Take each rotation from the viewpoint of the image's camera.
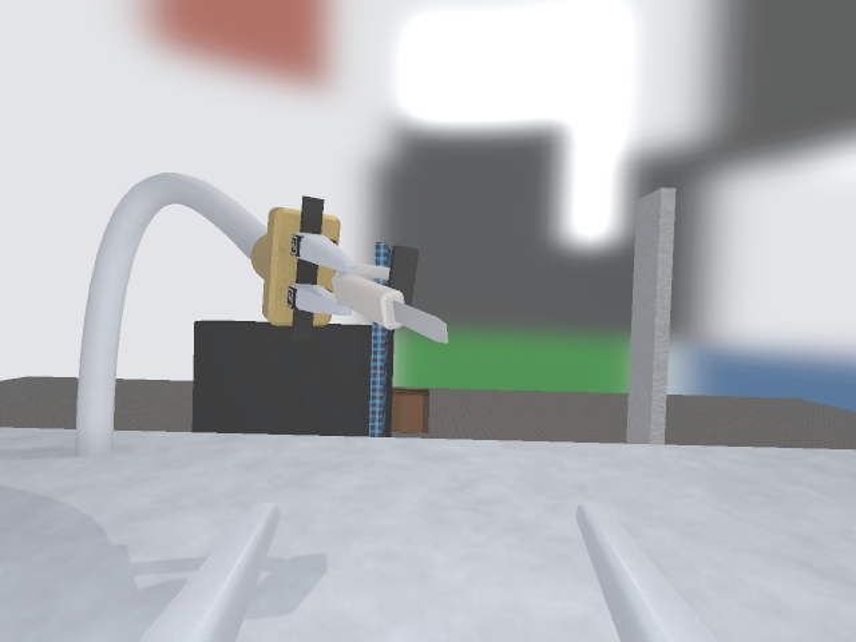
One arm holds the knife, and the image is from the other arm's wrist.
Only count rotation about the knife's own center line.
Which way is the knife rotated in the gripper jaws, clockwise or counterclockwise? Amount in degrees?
16 deg counterclockwise
